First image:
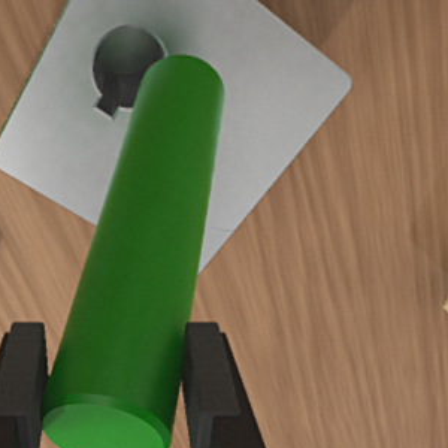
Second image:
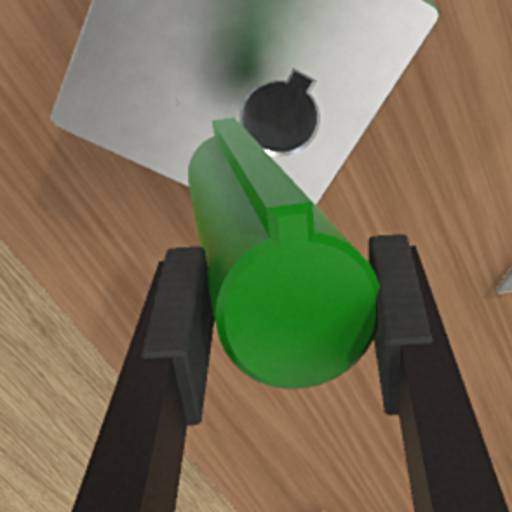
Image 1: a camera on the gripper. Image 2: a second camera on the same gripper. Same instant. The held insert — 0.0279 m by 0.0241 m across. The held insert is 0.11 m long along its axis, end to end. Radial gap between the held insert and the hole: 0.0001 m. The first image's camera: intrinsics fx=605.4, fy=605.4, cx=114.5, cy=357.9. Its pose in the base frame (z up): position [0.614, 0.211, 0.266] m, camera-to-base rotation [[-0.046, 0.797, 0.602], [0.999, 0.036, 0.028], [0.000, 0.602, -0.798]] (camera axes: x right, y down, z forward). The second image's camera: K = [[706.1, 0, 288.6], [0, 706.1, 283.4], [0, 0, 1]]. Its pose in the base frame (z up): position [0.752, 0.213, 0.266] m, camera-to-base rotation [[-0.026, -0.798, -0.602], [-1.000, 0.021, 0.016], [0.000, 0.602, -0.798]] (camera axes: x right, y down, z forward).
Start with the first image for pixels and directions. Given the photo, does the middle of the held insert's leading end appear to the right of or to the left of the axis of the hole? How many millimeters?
14.0 mm right
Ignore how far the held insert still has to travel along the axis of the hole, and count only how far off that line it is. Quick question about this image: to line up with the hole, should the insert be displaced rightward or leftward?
It should be displaced leftward.
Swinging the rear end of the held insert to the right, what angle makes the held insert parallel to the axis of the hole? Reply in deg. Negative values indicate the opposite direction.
11
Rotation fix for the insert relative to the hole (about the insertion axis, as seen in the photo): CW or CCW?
CW
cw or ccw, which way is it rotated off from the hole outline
ccw
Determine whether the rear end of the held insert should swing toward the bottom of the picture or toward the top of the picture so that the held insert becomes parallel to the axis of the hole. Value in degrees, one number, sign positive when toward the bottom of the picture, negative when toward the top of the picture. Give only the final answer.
-17
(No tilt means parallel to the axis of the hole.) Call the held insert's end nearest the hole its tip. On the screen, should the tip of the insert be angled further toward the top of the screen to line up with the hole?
No
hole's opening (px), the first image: (129, 70)
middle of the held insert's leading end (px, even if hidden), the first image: (182, 95)
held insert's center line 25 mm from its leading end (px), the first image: (169, 148)
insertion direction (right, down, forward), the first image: [0.00, -0.60, 0.80]
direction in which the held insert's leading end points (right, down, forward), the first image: [0.19, -0.80, 0.57]
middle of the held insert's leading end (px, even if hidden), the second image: (229, 174)
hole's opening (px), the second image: (279, 119)
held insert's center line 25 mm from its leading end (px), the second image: (239, 192)
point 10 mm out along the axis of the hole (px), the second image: (279, 132)
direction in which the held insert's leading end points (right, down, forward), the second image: [-0.17, -0.32, 0.93]
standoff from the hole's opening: 34.4 mm
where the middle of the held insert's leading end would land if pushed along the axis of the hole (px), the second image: (237, 124)
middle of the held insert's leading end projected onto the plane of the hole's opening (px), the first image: (172, 68)
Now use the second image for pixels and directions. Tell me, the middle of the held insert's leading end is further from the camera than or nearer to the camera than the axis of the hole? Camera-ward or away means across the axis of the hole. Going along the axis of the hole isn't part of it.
further
